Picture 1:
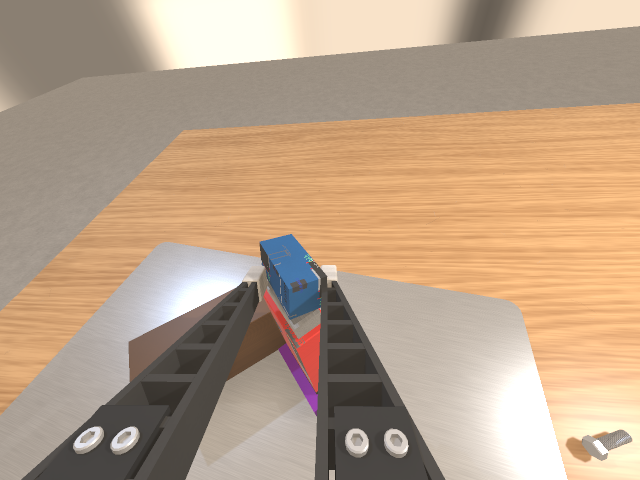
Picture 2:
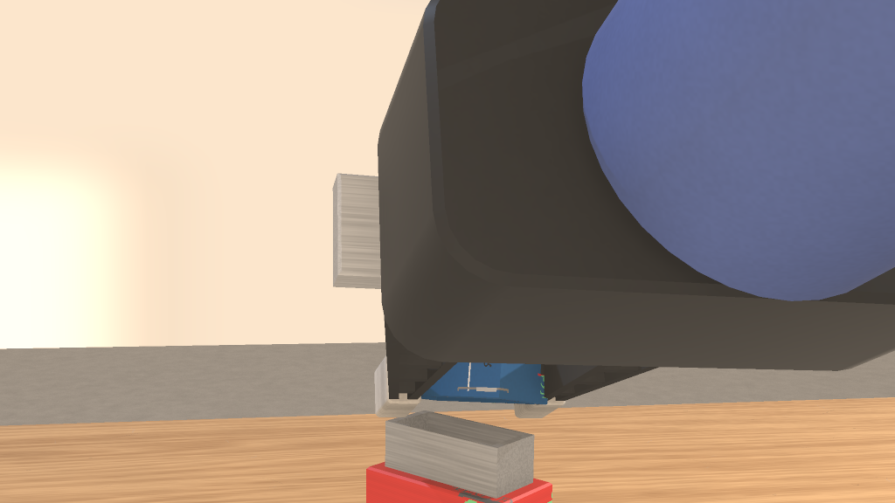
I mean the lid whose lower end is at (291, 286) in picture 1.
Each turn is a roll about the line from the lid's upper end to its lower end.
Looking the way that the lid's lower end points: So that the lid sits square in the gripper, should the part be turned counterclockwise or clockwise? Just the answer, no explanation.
Clockwise
